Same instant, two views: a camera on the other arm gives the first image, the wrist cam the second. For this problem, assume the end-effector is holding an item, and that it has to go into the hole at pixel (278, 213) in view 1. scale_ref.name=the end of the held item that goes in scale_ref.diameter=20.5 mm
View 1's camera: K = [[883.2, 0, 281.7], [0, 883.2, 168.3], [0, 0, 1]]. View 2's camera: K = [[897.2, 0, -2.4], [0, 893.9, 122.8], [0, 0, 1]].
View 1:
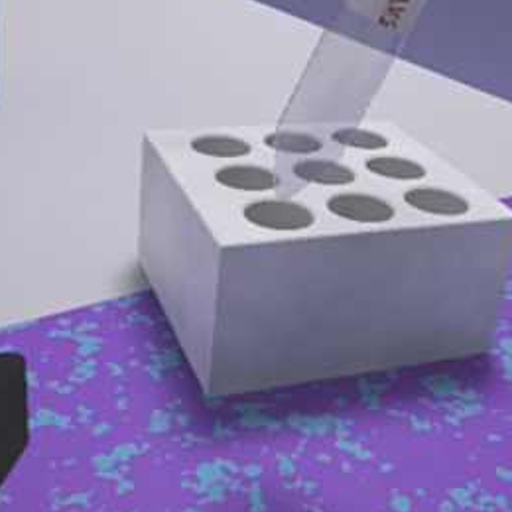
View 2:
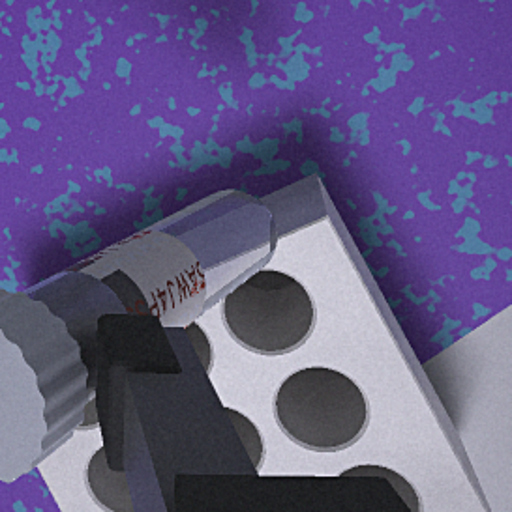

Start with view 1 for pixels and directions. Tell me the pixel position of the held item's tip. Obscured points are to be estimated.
(281, 195)
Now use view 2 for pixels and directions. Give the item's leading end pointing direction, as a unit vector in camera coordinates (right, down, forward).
[0.58, -0.14, 0.80]
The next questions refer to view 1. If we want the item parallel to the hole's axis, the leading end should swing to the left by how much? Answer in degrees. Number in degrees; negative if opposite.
-19
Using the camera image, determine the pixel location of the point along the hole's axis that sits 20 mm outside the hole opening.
(284, 157)
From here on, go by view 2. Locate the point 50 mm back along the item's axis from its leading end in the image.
(176, 268)
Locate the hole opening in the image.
(267, 311)
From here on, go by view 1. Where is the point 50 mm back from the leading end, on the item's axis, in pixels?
(359, 44)
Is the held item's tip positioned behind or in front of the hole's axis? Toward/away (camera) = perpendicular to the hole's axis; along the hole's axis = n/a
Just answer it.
In front
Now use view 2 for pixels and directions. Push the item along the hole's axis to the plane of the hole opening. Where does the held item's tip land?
(261, 195)
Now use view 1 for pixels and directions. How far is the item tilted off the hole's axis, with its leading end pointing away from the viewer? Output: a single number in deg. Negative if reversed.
1
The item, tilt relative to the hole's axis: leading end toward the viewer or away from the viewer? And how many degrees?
Away, 1 degree
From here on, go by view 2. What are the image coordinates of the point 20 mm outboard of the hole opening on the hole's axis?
(268, 339)
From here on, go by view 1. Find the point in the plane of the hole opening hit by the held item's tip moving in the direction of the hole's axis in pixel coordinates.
(273, 260)
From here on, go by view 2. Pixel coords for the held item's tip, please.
(261, 215)
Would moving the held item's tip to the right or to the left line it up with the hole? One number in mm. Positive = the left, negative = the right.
-1.7
